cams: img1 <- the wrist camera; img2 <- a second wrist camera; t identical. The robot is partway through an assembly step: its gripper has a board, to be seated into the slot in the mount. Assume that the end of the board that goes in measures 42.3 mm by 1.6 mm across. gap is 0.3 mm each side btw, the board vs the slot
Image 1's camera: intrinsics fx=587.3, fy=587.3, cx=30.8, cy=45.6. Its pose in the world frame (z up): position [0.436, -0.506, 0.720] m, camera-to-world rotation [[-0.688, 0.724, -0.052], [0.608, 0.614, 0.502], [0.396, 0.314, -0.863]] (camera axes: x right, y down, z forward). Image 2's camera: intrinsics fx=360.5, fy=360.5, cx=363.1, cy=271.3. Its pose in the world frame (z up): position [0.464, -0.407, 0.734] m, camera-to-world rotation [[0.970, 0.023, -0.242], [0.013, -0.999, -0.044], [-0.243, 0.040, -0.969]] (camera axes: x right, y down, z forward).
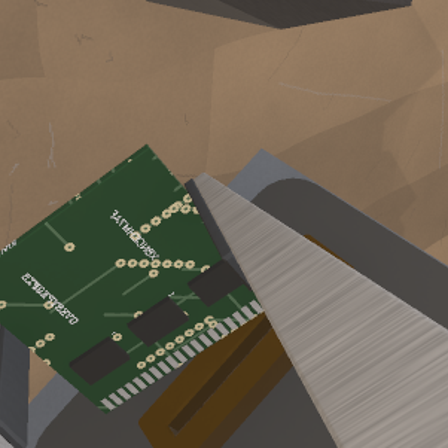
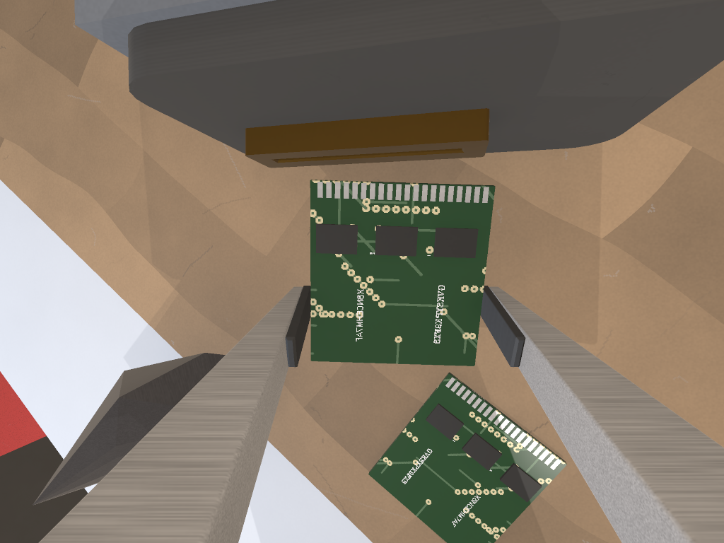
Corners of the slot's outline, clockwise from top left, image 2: [273, 159], [462, 149], [461, 152], [278, 162]
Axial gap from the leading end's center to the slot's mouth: 5.4 mm
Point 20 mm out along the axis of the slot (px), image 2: [362, 245]
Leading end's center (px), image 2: [402, 182]
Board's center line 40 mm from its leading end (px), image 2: [393, 343]
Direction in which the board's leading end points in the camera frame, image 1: [0.62, 0.71, 0.33]
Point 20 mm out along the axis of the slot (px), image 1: [196, 309]

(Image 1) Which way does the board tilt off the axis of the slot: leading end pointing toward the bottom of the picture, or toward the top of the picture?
Down

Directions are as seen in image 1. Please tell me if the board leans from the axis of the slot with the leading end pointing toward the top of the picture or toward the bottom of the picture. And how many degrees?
Down, 11 deg
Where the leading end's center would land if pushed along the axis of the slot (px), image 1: [202, 365]
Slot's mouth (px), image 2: [363, 156]
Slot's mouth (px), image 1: [243, 348]
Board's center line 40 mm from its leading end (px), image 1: [69, 235]
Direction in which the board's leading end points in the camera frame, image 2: [0.03, -0.97, -0.24]
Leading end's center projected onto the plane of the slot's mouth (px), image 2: [402, 158]

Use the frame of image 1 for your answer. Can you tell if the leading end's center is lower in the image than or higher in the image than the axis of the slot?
Lower

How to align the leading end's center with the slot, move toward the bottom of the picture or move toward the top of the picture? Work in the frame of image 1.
Up
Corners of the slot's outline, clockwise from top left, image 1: [309, 264], [319, 271], [173, 434], [166, 424]
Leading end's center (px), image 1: [189, 356]

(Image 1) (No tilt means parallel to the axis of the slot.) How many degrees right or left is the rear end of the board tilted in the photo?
2° left.

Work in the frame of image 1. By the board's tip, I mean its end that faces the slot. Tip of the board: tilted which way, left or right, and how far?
2° to the right

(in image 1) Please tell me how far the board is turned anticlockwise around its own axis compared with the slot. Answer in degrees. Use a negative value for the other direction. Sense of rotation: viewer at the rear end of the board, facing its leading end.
-14

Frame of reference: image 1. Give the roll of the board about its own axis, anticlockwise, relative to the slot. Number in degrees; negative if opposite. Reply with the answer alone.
-14

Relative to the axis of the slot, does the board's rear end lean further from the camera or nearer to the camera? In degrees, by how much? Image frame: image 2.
Further, 11 deg

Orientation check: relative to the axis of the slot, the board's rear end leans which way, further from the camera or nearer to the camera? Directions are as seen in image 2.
Further
